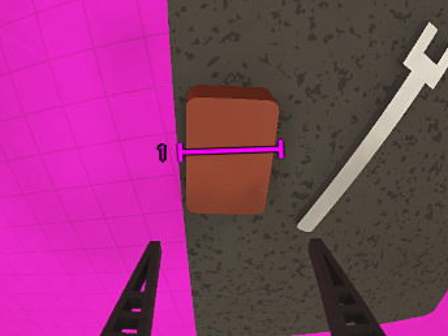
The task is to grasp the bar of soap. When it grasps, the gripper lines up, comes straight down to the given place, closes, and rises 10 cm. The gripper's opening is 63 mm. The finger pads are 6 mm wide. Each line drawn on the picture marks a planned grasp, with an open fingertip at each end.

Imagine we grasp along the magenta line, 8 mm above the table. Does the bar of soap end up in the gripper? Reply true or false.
true
